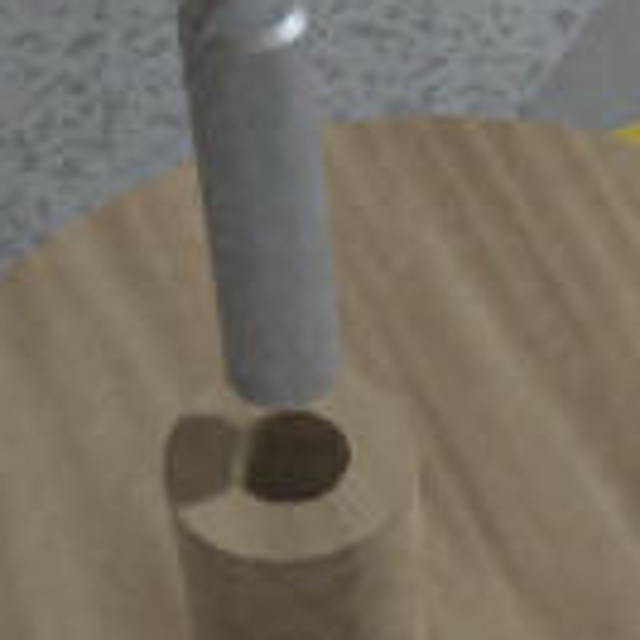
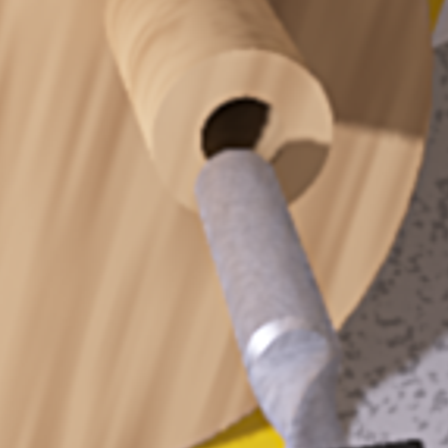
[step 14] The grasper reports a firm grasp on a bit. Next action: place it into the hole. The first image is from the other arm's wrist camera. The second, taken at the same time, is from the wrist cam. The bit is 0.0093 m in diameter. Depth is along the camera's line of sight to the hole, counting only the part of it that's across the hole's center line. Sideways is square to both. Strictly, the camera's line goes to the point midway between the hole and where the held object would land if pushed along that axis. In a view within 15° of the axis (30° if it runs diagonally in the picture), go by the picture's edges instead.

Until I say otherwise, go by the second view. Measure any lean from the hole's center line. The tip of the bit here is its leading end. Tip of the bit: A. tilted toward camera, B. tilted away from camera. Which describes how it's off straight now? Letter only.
A
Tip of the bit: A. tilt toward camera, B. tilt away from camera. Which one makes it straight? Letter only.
B
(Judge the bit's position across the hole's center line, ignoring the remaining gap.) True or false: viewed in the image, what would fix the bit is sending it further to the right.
True
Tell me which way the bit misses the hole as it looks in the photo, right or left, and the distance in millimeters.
Left, 3.1 millimeters
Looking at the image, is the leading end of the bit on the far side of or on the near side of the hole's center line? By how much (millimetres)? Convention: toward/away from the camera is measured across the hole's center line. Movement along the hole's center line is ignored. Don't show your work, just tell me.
1.8 mm to the far side
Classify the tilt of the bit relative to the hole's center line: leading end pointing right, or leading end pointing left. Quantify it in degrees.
3° right
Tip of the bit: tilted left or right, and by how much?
Right by 3°
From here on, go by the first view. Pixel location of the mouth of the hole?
(290, 456)
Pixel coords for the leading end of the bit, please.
(284, 375)
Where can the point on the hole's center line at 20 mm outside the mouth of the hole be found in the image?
(273, 300)
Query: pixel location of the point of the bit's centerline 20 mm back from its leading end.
(264, 198)
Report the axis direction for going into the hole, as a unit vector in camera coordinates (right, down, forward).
[-0.05, 0.65, 0.76]
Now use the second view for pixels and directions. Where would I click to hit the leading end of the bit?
(234, 183)
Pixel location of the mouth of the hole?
(242, 137)
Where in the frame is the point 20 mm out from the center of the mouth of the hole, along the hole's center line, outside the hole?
(277, 207)
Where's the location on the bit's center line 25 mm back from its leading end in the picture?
(271, 292)
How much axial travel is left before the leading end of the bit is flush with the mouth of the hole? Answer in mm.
6.5 mm
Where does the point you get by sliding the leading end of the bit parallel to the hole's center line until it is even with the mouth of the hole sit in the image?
(224, 162)
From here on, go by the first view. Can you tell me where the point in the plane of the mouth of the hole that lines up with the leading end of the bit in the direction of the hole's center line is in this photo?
(289, 423)
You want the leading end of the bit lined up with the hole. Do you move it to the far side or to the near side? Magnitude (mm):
3.6 mm to the near side
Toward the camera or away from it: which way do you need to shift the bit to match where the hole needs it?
Toward
